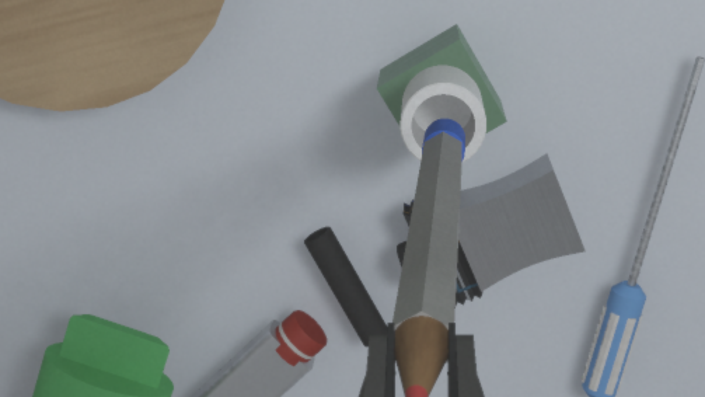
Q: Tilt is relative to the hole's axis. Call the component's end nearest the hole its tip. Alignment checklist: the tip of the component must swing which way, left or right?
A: left
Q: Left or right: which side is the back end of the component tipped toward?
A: Left
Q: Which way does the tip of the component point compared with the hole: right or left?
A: Right
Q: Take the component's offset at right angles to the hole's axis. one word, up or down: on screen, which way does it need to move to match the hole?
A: down
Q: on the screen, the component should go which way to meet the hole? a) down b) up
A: a
